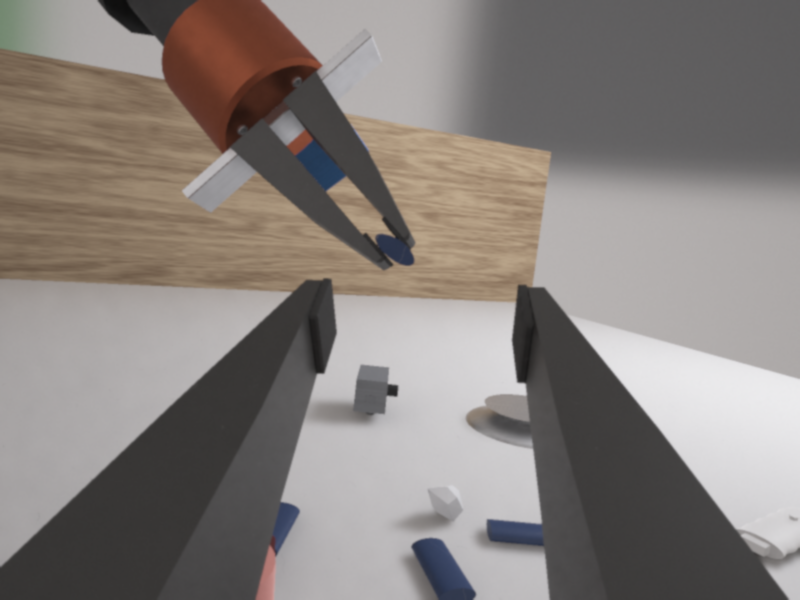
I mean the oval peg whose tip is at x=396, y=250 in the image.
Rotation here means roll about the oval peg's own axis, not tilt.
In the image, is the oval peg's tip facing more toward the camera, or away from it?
Toward
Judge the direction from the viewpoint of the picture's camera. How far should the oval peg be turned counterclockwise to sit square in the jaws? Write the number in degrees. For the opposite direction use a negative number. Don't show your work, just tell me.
-12
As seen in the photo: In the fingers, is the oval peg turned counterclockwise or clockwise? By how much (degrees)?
12° counterclockwise
